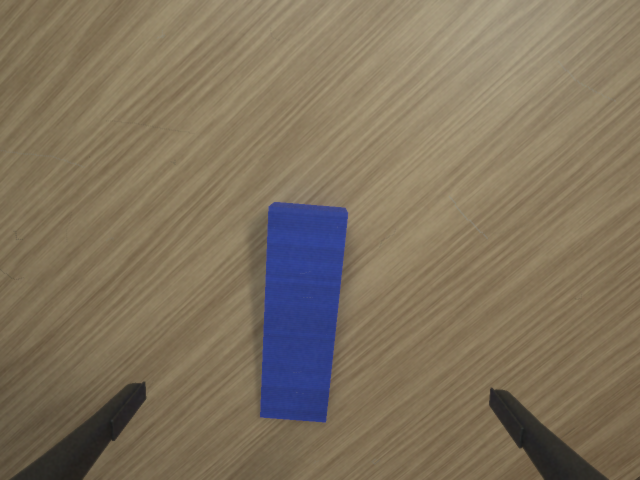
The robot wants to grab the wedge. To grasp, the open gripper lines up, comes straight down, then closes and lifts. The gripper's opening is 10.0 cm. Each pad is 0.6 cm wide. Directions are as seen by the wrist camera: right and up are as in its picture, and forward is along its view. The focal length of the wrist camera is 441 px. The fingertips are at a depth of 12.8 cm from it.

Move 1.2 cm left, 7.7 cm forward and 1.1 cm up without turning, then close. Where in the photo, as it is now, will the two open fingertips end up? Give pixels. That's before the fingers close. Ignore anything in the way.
(184, 309) and (399, 313)

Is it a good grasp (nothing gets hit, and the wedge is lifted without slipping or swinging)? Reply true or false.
false

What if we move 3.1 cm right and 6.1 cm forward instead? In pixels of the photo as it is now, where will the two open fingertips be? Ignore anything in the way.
(274, 341) and (507, 346)

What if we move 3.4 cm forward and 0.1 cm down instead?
(182, 361) and (454, 366)

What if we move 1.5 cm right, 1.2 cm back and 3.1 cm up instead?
(186, 286) and (563, 293)

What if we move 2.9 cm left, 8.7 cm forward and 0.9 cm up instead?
(157, 310) and (361, 314)

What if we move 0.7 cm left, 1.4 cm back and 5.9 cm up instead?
(97, 182) and (481, 189)
